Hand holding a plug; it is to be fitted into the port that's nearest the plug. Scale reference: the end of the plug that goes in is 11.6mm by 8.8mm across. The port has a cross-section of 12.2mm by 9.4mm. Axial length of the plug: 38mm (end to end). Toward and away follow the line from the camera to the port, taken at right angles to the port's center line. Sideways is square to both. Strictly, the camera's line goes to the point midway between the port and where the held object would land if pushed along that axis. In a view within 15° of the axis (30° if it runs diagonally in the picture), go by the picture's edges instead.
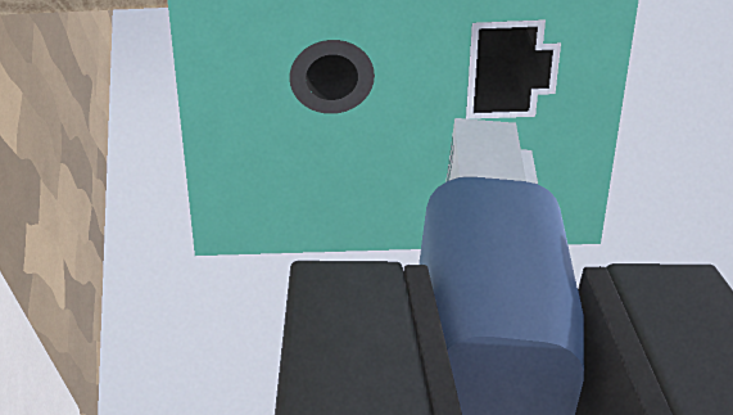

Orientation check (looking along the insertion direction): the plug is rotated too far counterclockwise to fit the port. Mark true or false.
False
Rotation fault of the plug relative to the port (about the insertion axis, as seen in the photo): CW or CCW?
CW
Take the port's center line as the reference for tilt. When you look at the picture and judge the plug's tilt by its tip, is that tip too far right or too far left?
The tip is too far right.
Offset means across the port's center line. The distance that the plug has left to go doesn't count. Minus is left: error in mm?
-6.3 mm
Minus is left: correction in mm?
6.3 mm
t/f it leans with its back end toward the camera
true
